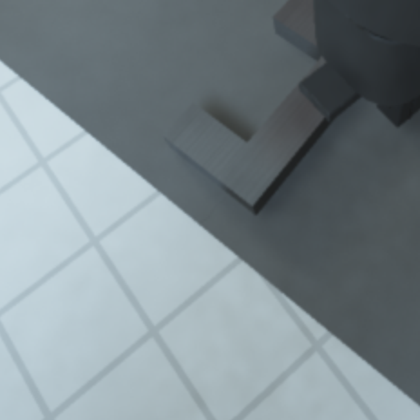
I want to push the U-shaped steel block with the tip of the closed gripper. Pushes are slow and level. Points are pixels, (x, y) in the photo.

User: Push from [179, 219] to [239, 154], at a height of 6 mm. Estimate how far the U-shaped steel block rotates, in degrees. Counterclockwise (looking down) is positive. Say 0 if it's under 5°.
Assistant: 0
